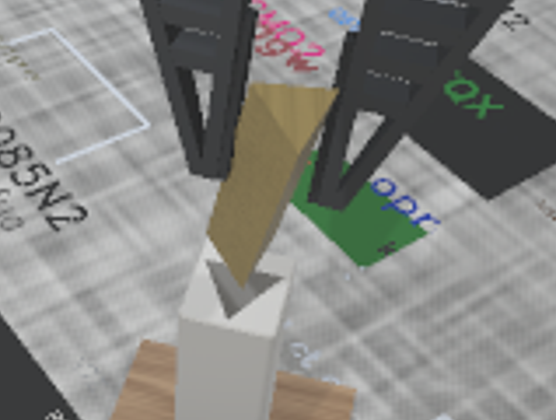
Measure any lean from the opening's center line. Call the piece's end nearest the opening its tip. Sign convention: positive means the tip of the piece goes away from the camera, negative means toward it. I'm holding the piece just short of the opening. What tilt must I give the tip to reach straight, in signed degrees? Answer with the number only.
-16.5
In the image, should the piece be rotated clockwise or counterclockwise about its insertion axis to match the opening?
clockwise
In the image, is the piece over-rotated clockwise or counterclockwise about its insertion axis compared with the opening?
counterclockwise
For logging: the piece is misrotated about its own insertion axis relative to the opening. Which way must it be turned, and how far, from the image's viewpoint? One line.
clockwise 17.2 degrees
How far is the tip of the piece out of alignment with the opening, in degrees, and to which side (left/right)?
7.0 degrees, left
